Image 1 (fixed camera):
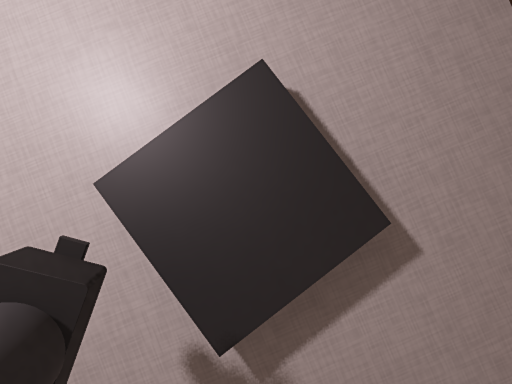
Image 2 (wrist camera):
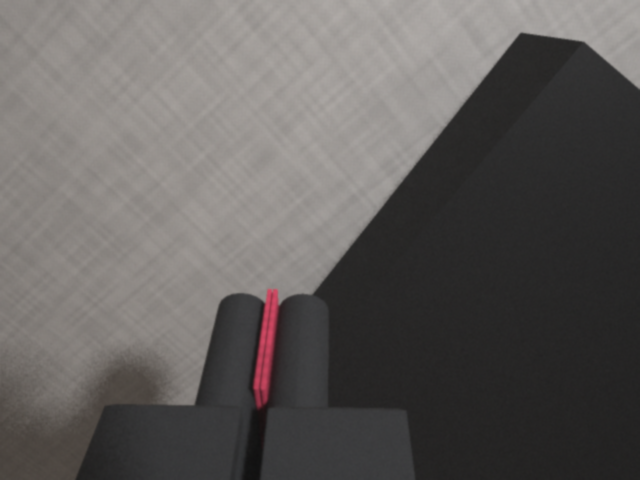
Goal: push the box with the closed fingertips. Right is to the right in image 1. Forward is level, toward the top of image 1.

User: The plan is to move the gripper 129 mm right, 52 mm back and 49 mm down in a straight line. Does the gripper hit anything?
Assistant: No.
